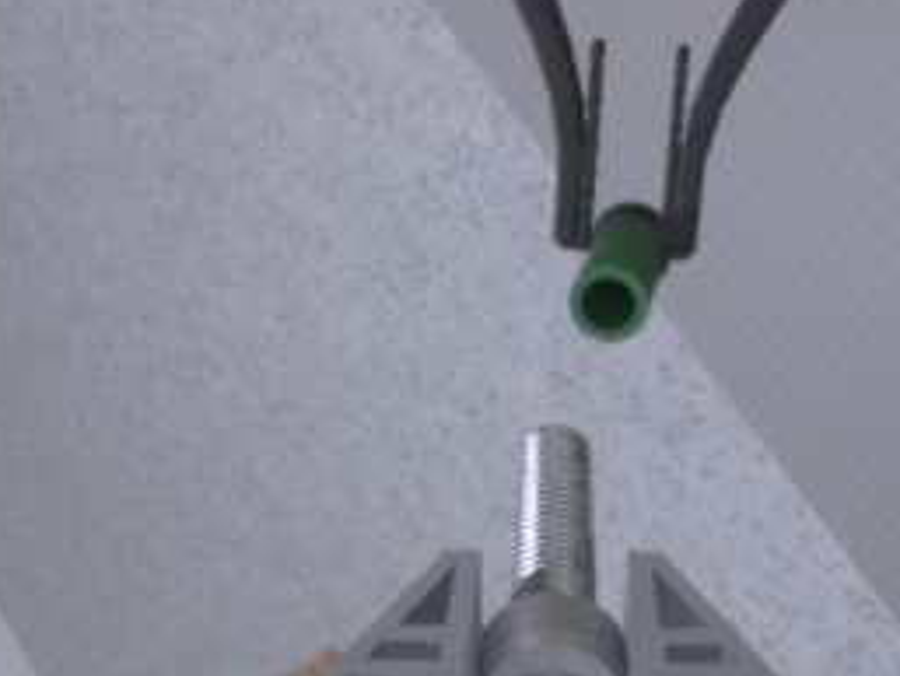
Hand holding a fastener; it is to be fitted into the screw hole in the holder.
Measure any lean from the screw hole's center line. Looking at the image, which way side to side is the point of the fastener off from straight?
Left

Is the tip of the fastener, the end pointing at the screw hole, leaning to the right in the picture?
No
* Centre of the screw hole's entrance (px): (608, 304)

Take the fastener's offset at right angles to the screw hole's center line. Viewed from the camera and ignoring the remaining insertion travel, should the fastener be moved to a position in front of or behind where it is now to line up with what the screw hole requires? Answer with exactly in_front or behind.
in_front

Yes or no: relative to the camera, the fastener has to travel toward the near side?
Yes
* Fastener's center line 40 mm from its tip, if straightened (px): (485, 635)
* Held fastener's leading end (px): (555, 453)
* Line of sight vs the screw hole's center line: 23°
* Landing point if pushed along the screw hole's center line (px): (608, 313)
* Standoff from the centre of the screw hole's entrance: 52.0 mm
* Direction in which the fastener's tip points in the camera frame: [0.00, -0.44, 0.90]
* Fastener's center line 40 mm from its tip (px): (552, 644)
